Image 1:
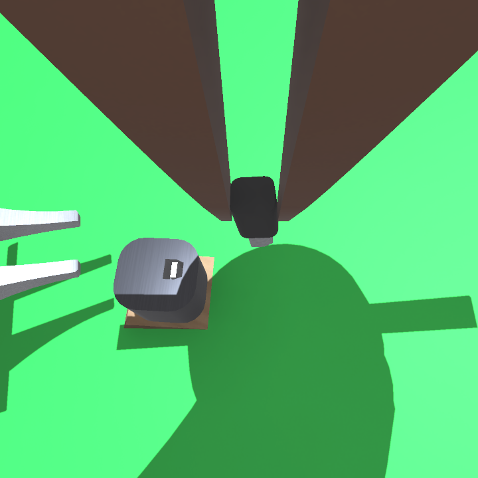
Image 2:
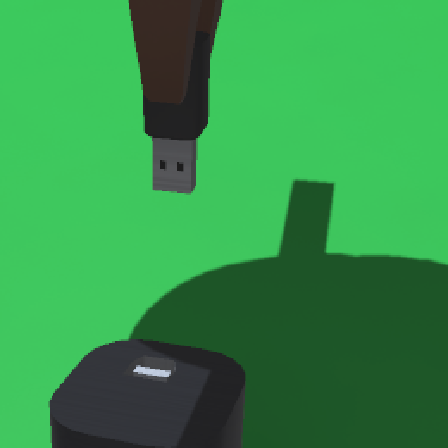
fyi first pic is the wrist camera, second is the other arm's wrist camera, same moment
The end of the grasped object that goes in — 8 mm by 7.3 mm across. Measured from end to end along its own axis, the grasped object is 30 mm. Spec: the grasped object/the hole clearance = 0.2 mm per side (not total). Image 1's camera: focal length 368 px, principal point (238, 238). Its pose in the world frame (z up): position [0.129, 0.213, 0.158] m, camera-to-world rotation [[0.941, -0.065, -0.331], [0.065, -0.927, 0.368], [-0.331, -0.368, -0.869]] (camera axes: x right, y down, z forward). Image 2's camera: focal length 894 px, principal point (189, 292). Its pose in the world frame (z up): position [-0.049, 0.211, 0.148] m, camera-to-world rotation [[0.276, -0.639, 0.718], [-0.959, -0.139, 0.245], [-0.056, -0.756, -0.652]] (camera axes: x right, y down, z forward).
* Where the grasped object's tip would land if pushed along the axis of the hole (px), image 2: (174, 286)
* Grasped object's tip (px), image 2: (176, 185)
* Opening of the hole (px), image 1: (173, 269)
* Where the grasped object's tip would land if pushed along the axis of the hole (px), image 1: (261, 257)
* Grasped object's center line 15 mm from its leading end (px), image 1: (257, 217)
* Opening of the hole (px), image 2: (152, 367)
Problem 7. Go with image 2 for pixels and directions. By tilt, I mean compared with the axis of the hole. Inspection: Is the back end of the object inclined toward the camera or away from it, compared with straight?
The back end is inclined 6° toward the camera.
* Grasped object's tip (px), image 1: (262, 236)
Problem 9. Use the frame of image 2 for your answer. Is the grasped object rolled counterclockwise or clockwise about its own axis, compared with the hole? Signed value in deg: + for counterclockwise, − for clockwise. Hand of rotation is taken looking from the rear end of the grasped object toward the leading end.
2
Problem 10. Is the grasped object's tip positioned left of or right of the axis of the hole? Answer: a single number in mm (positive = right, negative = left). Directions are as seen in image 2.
4
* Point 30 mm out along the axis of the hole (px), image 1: (153, 241)
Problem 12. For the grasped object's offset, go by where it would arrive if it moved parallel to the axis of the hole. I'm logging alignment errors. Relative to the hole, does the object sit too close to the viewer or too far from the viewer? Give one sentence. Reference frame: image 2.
It sits too far from the viewer.
